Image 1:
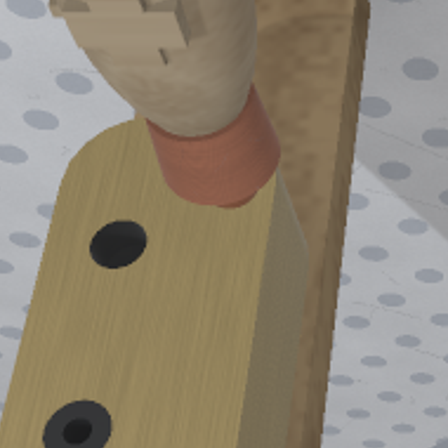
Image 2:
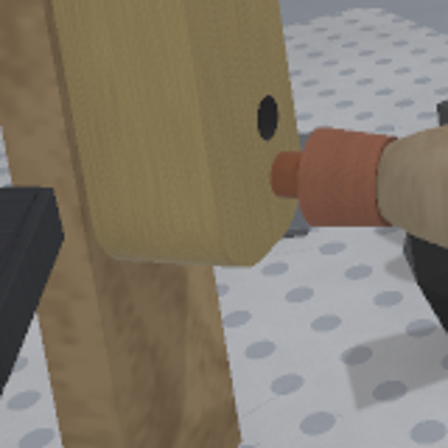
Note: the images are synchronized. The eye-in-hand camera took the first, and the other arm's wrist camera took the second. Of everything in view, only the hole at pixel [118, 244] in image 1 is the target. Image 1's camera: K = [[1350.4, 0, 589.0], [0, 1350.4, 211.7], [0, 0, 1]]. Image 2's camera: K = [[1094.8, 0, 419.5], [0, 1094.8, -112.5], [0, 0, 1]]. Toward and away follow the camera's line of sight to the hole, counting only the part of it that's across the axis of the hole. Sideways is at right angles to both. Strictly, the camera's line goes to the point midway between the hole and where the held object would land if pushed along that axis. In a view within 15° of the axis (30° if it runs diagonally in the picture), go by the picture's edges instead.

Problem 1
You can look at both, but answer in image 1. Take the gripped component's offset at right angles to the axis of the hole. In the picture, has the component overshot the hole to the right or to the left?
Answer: It has overshot to the right.

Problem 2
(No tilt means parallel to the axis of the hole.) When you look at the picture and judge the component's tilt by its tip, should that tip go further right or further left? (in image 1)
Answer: The tip should go further right.

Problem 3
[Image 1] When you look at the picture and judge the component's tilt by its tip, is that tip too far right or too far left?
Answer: The tip is too far left.

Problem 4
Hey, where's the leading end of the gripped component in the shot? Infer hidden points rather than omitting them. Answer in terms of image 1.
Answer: (232, 187)

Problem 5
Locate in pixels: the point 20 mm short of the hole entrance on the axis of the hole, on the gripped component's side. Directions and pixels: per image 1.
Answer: (72, 167)

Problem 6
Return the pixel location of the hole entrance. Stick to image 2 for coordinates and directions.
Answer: (267, 117)

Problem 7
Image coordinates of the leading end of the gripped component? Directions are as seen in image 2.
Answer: (280, 173)

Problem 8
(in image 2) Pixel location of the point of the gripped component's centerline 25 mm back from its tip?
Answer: (420, 182)

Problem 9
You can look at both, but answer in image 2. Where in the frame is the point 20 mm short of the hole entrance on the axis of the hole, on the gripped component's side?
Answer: (365, 118)

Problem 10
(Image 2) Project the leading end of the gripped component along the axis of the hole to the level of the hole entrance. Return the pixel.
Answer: (217, 172)

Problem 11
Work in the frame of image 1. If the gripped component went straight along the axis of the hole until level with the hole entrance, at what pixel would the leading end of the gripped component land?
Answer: (252, 232)
